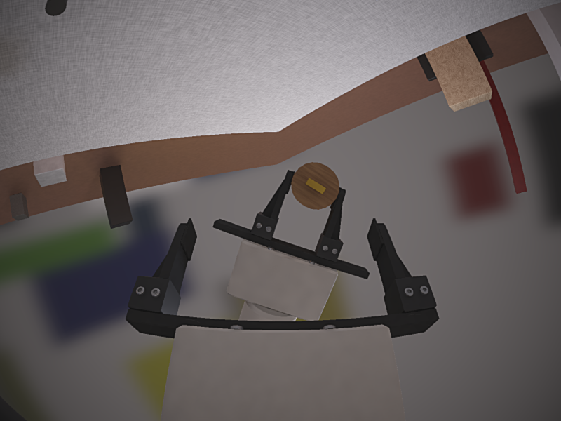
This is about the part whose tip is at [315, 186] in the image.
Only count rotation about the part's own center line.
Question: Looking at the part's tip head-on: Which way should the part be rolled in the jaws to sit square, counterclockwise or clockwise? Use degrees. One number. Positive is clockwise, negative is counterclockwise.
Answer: -12.3

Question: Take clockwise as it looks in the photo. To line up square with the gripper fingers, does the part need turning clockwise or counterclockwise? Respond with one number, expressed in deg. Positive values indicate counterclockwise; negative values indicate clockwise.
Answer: 12.3
